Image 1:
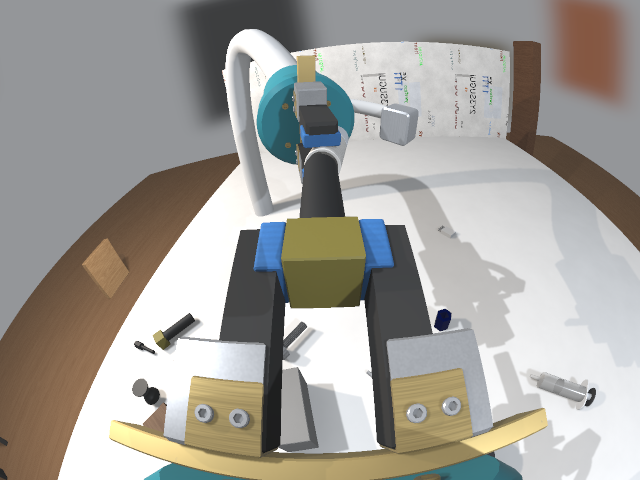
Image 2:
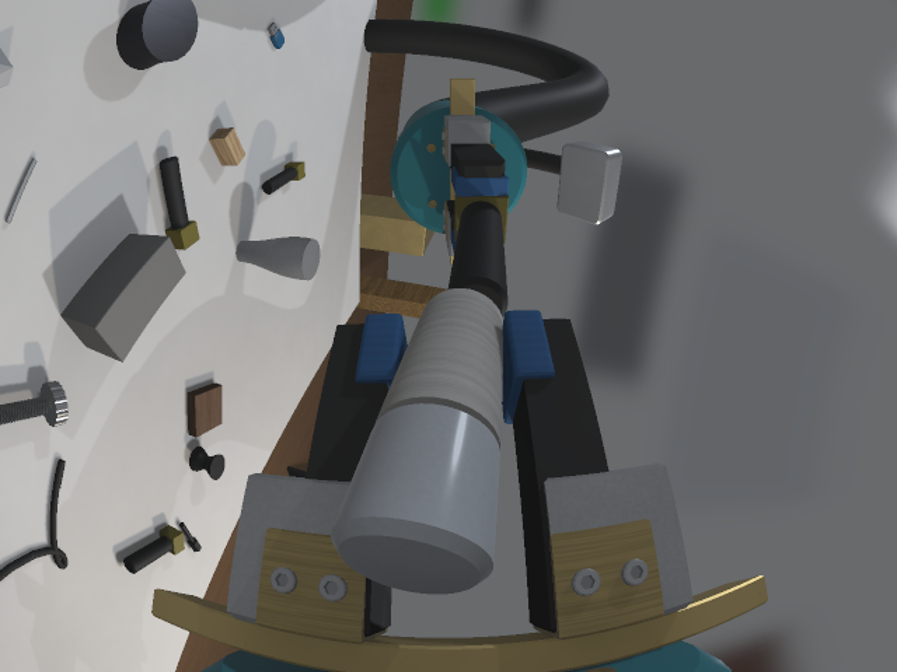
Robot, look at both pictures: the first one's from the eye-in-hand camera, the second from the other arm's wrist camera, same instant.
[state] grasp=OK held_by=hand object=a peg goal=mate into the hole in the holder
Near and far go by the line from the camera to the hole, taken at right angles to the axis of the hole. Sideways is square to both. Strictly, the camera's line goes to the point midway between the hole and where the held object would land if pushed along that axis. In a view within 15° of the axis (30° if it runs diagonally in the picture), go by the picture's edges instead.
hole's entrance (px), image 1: x=322, y=166
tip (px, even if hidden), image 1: x=320, y=167
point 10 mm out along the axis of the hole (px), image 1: x=319, y=172
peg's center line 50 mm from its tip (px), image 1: x=322, y=224
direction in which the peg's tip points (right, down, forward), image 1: [-0.01, -0.64, 0.77]
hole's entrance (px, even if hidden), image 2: x=461, y=325
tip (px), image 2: x=476, y=306
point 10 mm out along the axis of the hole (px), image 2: x=465, y=308
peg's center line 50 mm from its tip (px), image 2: x=480, y=230
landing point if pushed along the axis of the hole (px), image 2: x=474, y=324
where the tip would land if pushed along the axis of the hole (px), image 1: x=323, y=161

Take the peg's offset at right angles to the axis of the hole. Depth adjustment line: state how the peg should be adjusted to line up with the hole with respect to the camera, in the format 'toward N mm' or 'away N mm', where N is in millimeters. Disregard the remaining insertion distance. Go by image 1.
away 3.0 mm

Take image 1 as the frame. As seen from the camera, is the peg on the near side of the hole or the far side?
near

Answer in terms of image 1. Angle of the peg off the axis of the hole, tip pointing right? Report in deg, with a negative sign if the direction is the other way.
-10

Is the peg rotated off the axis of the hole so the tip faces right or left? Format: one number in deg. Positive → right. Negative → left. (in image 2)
4

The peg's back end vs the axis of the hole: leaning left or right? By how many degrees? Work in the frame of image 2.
left, 4°
